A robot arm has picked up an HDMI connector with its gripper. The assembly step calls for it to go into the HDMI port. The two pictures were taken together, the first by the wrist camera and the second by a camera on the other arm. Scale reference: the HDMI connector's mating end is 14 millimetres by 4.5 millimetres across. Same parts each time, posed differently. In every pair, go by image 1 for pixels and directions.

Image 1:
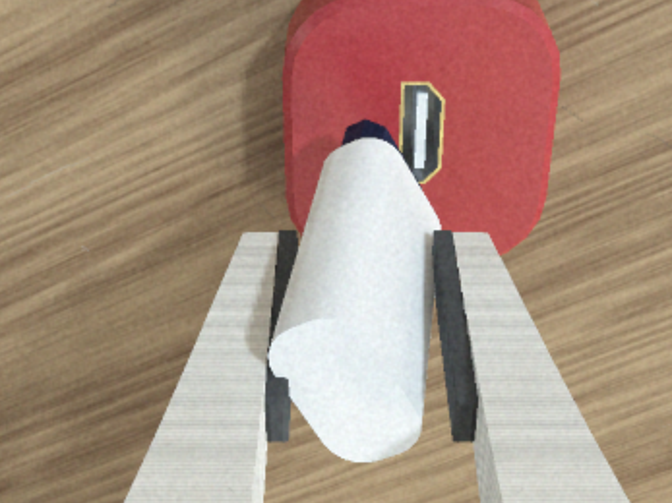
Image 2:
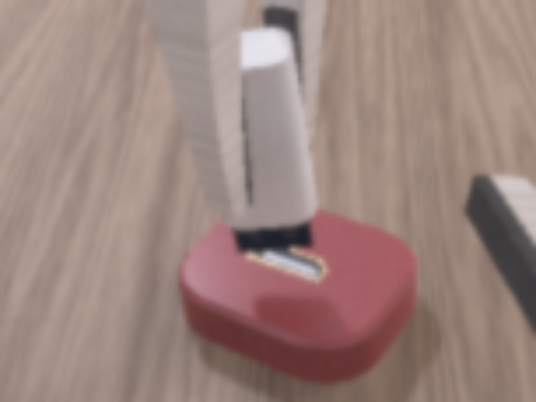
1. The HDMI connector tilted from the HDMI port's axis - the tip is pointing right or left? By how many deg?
7° right
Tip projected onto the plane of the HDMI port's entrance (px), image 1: [386, 134]

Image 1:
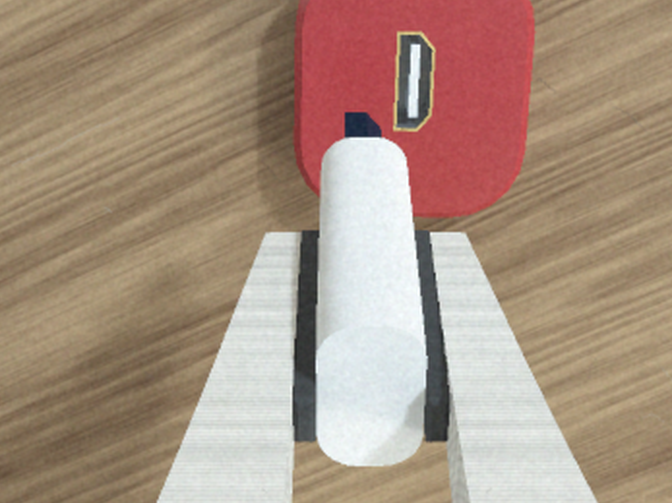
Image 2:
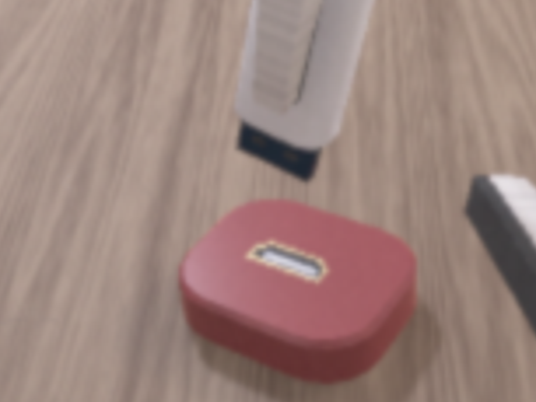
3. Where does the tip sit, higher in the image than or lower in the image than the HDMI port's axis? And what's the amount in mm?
3.5 mm lower
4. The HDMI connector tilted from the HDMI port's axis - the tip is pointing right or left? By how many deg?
0°
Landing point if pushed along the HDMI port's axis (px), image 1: [359, 104]

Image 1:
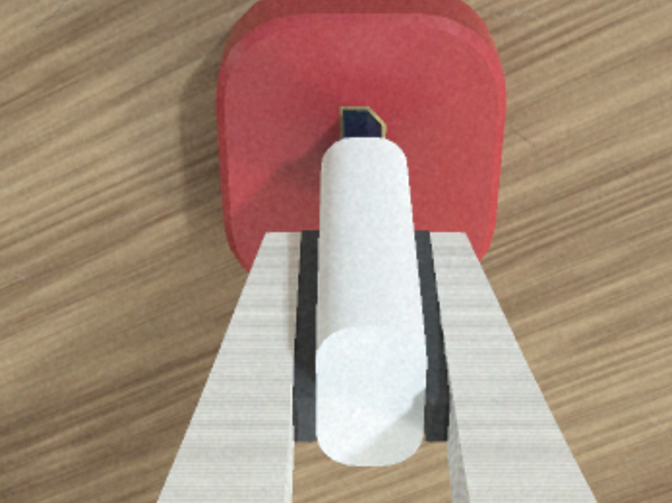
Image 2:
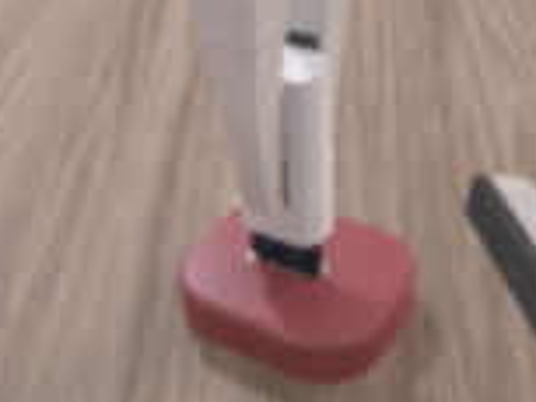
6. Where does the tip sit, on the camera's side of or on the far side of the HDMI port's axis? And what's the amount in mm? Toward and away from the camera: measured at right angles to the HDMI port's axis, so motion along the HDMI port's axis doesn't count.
0.0 mm
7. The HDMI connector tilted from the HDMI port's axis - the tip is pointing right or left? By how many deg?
0°
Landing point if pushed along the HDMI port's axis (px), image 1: [362, 160]

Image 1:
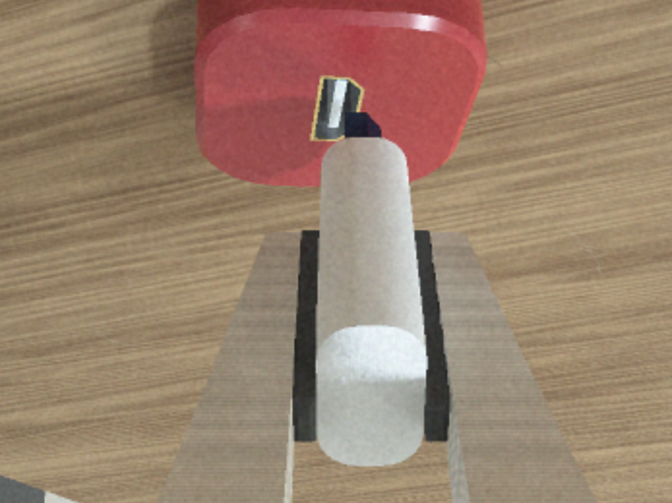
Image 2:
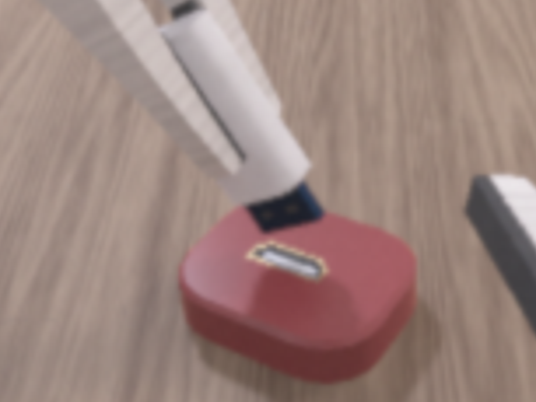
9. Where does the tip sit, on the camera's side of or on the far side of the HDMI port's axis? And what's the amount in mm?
0.5 mm to the far side
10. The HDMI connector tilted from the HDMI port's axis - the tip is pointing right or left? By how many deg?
0°
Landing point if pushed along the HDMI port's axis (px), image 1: [360, 111]

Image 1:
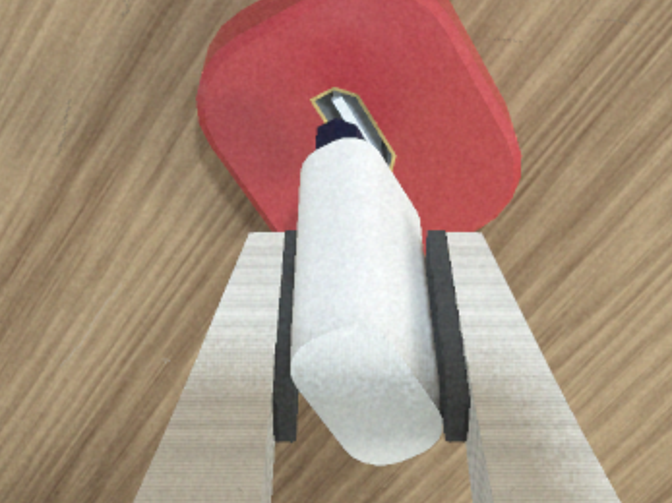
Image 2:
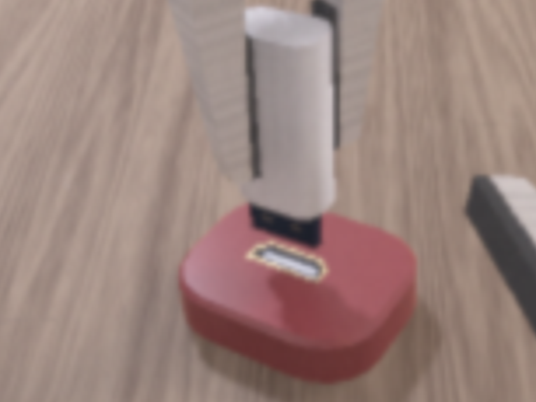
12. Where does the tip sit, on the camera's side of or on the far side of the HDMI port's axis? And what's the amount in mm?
0.2 mm to the far side
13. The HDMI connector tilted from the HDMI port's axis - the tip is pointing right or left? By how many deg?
0°
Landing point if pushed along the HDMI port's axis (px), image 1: [358, 136]
